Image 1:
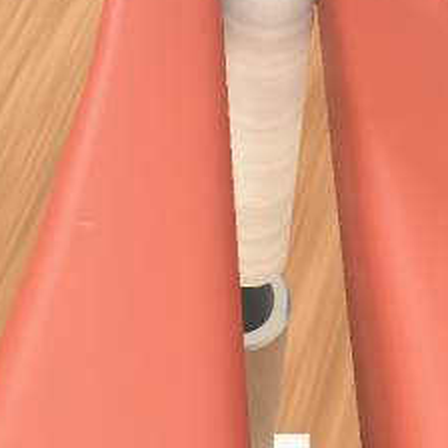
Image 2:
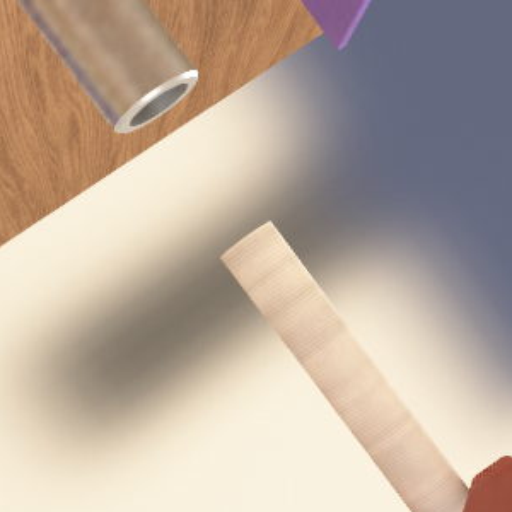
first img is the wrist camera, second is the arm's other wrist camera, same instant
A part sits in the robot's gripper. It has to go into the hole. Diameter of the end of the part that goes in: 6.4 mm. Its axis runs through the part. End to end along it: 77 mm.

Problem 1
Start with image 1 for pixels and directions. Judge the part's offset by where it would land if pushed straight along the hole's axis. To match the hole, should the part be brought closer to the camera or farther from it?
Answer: Farther
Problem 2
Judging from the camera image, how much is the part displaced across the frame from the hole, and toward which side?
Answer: 1 mm toward the right
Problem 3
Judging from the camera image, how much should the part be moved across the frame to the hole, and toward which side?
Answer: 1 mm toward the left
